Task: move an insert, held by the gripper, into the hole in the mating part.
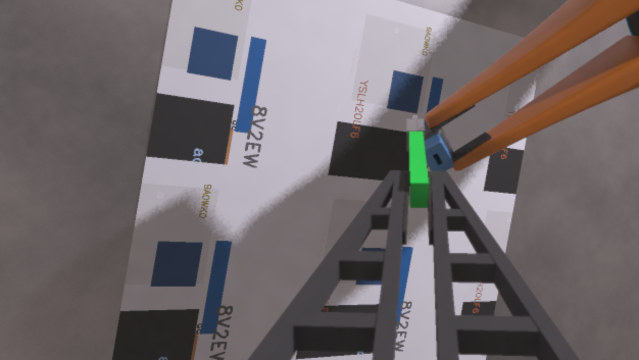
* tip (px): (414, 121)
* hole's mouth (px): (437, 159)
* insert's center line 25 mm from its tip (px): (416, 144)
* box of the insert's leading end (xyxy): [412, 115, 417, 127]
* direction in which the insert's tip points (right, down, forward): [-0.02, -0.33, 0.94]
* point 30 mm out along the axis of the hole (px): (446, 194)
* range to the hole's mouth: 20.0 cm
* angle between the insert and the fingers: 3 degrees
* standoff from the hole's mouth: 2.1 mm
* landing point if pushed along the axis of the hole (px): (414, 119)
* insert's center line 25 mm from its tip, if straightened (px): (418, 146)
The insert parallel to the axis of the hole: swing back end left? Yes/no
no
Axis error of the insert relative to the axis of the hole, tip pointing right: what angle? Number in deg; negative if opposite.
+2
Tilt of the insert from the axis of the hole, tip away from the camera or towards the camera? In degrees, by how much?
2 degrees away
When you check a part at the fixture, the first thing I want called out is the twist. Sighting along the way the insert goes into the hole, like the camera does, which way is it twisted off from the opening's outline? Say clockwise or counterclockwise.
clockwise
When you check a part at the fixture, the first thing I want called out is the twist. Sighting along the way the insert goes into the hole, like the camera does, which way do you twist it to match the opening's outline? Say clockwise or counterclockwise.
counterclockwise
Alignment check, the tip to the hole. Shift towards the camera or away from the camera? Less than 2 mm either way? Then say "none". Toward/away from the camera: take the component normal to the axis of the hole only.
away
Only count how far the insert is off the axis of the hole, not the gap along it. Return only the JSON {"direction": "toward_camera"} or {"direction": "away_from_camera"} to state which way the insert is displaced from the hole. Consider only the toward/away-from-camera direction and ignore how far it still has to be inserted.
{"direction": "toward_camera"}
